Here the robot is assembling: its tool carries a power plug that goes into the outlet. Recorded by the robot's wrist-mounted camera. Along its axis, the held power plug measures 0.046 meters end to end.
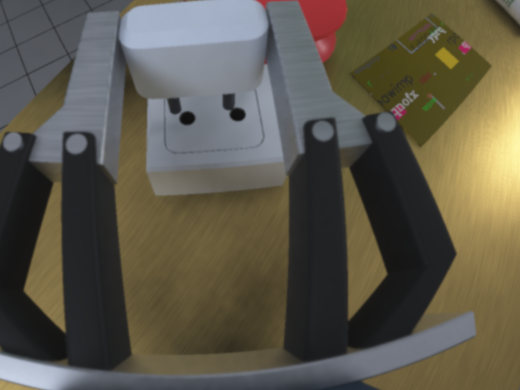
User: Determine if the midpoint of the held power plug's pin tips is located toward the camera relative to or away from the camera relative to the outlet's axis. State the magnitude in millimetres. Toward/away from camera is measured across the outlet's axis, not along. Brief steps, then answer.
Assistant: Tip at [202, 108], outlet at [212, 116]
Gap along the axis ≈ 8.1 mm
Pushed straight in, it lands at [202, 119]
Its miss has a component of 2.8 px toward the camera
Scale that way ≈ 2.28 px/mm
Offset = 2.8 / 2.28 = 1.2 mm
Answer: Toward, 1.2 mm
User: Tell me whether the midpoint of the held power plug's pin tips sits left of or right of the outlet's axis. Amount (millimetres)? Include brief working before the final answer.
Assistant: Tip at [202, 108], outlet at [212, 116]
Gap along the axis ≈ 8.1 mm
Pushed straight in, it lands at [202, 119]
Its miss has a component of 10.0 px left
Scale that way ≈ 2.67 px/mm
Offset = 10.0 / 2.67 = 3.7 mm
Answer: Left, 3.7 mm
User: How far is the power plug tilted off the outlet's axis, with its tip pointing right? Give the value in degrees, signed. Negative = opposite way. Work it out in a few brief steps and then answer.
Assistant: Tip at [202, 108]
30 mm back along its center line: [196, 54]
If it were straight, that would be at [200, 54]
The difference has a component of 3.7 px left
At about 3.41 px/mm, that's 3.7 / 3.41 = 1.1 mm
Its rear end leans asin(1.1 / 30) = 2° that way, so its tip points right
Answer: +2
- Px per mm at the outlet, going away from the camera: 2.3
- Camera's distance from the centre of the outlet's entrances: 14.0 cm
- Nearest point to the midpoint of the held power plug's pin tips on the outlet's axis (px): [212, 105]
